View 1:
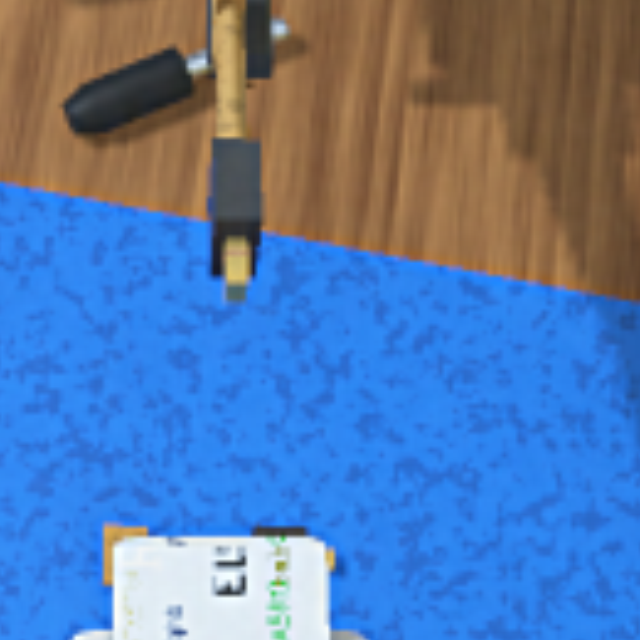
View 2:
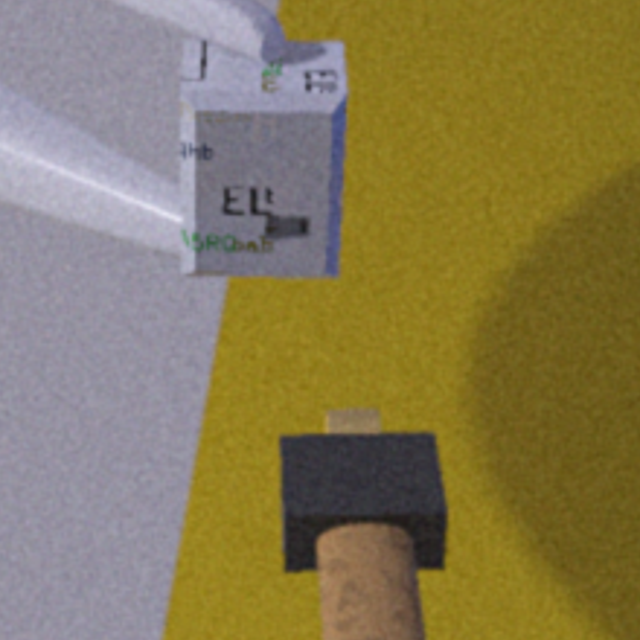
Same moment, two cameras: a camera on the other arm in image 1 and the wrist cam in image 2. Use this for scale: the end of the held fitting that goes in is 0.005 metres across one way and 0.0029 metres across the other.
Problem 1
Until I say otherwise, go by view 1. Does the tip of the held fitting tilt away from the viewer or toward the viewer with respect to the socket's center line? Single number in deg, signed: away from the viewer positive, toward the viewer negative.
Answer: -1

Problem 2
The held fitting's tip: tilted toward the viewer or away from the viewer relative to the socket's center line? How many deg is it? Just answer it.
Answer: 1° toward

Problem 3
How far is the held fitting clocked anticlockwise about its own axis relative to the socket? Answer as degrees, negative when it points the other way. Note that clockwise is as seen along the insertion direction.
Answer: 2

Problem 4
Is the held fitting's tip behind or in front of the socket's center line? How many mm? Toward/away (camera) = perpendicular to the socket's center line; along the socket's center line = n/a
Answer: 6 mm behind

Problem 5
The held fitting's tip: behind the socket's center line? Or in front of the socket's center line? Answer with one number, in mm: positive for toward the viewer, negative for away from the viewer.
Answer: -6
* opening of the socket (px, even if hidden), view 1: [253, 568]
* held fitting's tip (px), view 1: [236, 293]
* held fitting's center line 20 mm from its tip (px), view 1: [233, 168]
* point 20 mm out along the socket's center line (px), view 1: [250, 419]
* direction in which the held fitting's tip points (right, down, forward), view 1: [0.01, 0.93, -0.37]
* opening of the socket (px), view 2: [287, 228]
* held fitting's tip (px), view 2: [352, 421]
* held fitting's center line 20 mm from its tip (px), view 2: [365, 546]
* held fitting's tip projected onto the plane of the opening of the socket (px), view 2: [337, 219]
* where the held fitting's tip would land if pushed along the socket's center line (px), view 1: [242, 584]

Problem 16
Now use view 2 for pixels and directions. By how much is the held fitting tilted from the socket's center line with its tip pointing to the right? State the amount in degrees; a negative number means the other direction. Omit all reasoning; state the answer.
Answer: -1
